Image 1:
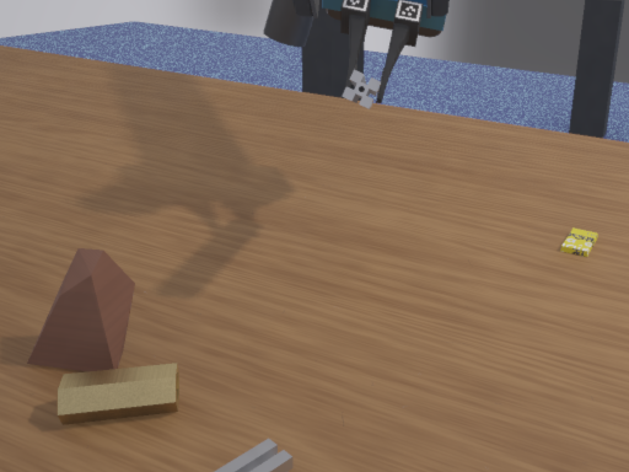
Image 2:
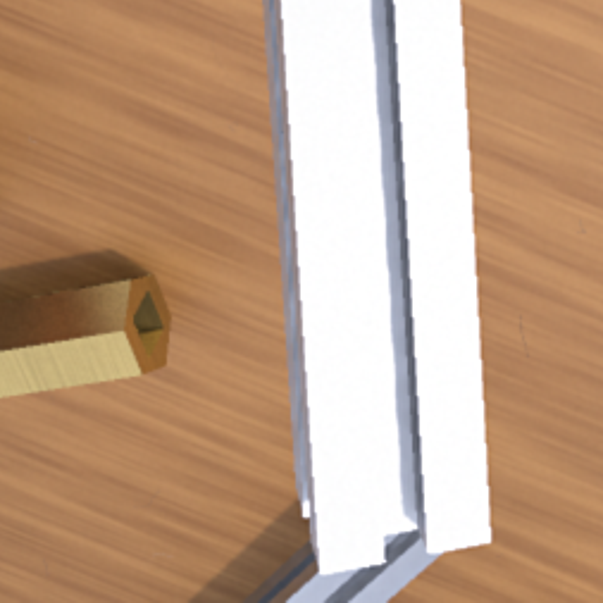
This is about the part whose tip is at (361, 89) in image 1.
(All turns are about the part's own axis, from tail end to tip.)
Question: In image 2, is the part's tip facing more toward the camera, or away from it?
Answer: away
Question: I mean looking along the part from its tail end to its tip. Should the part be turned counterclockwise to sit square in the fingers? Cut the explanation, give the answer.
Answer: no
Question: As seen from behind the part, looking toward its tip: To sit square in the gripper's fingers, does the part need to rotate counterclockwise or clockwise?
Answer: clockwise
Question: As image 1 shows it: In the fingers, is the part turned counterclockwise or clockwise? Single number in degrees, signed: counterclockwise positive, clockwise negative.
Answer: -14
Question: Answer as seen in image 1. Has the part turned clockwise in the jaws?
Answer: yes
